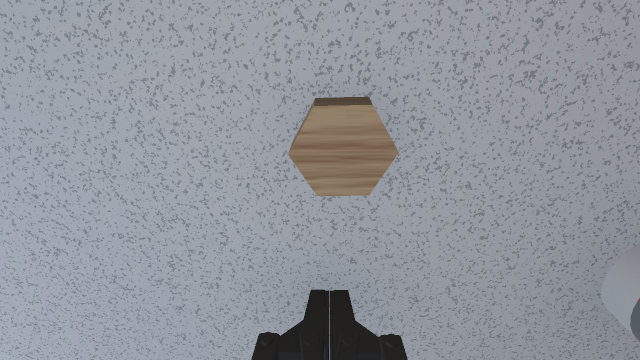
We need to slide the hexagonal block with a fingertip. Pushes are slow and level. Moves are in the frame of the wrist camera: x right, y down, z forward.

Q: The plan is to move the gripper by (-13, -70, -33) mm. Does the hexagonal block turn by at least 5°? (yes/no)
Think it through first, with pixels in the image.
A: The push goes from (329, 304) to (293, 136).
In the image, it goes mostly up.
The center of mass is at (342, 146).
The push's line passes left of the center of mass.
Pushing up, left of the center of mass, turns it clockwise.
Answer: yes

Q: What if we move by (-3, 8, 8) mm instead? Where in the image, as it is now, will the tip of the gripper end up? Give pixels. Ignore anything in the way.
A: (321, 314)
